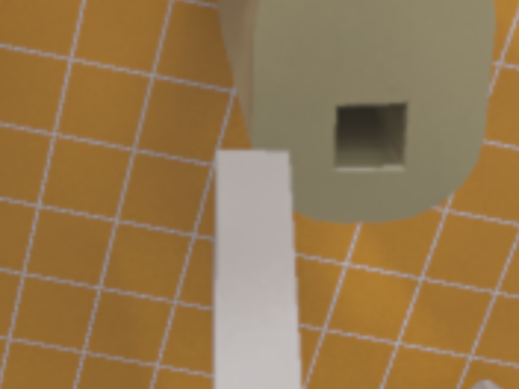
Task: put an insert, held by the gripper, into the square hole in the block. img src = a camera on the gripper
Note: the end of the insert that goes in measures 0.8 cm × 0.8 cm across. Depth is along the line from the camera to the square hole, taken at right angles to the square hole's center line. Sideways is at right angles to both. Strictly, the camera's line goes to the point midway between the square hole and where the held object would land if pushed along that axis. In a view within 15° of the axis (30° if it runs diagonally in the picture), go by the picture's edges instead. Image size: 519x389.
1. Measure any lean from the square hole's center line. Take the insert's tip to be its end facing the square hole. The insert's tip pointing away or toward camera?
toward
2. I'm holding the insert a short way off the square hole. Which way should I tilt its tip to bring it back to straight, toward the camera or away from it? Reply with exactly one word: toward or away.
away
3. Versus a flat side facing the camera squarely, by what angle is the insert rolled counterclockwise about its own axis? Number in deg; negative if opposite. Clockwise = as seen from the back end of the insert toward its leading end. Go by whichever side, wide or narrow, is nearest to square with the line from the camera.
-4
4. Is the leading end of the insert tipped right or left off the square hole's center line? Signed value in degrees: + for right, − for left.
9
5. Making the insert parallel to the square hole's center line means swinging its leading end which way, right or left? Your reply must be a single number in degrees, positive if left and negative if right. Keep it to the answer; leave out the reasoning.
9
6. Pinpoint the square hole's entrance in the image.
(370,137)
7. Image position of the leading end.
(251,177)
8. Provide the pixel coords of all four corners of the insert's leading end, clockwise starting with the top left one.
(217,149), (288,151), (284,204), (214,202)
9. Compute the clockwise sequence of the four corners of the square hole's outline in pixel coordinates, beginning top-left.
(336,106), (407,104), (402,167), (333,169)
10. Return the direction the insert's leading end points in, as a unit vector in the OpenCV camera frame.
[0.08, -0.66, 0.75]
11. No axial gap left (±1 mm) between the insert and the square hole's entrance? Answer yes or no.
no
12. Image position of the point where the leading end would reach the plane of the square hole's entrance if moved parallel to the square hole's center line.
(242,141)
